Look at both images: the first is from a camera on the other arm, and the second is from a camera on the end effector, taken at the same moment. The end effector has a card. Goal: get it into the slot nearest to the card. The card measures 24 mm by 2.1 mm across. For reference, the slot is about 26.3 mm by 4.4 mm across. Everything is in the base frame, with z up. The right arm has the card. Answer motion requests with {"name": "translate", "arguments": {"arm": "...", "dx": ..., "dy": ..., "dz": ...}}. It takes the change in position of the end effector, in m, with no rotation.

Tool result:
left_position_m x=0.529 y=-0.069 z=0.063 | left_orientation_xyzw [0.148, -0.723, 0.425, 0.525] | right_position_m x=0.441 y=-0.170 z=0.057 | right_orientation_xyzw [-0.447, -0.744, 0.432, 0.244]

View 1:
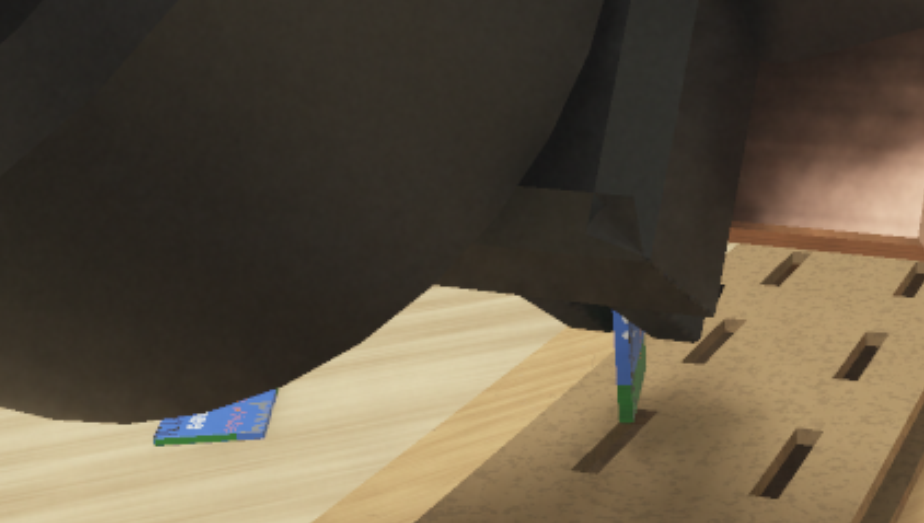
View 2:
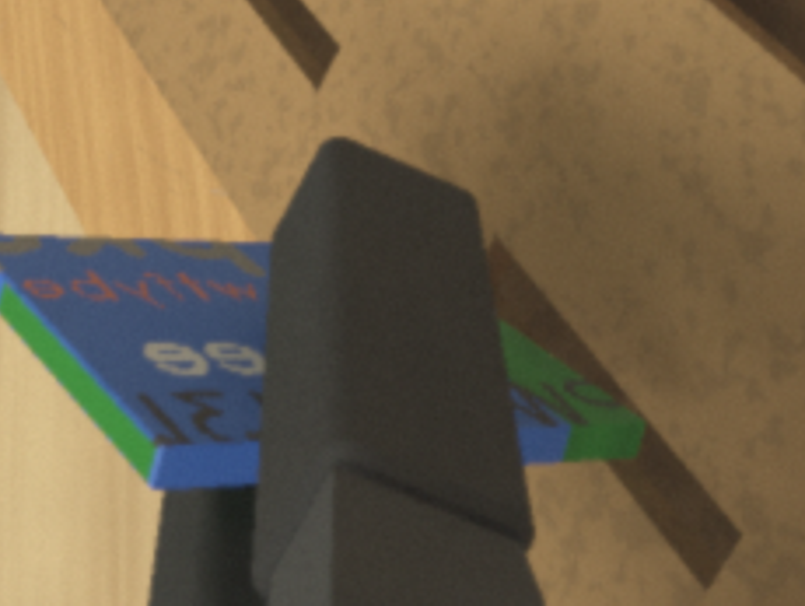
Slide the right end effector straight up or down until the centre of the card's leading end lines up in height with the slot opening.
{"name": "translate", "arguments": {"arm": "right", "dx": 0.000, "dy": 0.000, "dz": -0.007}}
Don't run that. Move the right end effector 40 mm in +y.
{"name": "translate", "arguments": {"arm": "right", "dx": 0.000, "dy": 0.040, "dz": 0.000}}
